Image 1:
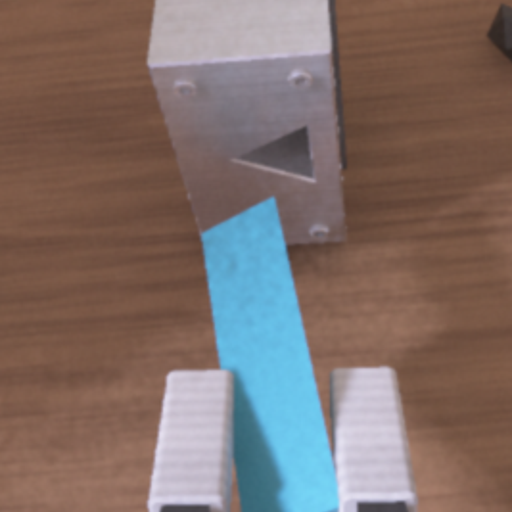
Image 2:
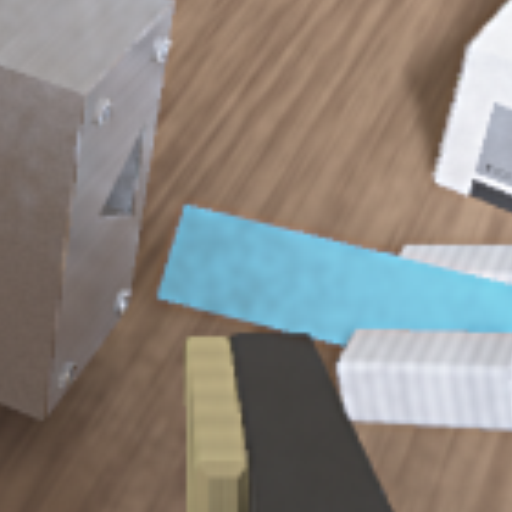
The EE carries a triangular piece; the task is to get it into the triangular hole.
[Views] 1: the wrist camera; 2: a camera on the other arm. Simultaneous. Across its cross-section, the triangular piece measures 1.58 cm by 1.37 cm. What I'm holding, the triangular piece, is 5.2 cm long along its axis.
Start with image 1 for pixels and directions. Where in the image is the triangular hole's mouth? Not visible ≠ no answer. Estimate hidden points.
(285, 156)
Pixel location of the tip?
(250, 225)
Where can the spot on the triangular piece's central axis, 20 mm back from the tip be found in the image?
(269, 323)
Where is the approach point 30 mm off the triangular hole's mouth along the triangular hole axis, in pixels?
(287, 302)
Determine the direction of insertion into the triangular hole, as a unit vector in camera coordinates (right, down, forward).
[-0.01, -0.73, 0.69]
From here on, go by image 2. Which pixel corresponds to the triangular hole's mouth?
(125, 185)
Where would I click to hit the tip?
(170, 265)
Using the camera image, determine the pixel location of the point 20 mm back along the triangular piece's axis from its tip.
(305, 299)
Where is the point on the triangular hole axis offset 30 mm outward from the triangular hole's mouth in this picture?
(313, 254)
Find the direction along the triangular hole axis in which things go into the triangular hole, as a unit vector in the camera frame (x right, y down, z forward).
[-0.89, -0.31, 0.32]
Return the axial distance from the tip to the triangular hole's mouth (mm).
11
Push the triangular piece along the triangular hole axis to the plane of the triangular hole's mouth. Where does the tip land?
(101, 239)
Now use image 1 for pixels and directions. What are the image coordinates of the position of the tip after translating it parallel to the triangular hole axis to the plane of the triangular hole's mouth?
(251, 176)
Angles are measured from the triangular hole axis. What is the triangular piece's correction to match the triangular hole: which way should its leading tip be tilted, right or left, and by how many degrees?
Right, 10 degrees
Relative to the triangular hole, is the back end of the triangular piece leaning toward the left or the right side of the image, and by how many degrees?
Toward the right side, 10 degrees
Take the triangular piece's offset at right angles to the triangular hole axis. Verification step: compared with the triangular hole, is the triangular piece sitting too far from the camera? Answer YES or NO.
YES
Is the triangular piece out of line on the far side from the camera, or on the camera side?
On the far side from the camera, 6 mm.
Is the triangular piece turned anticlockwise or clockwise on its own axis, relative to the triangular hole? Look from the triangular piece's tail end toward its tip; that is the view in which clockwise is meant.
Clockwise
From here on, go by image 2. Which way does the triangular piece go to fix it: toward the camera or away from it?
Away from the camera, 2 mm.
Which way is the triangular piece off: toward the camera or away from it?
Toward the camera, 2 mm.
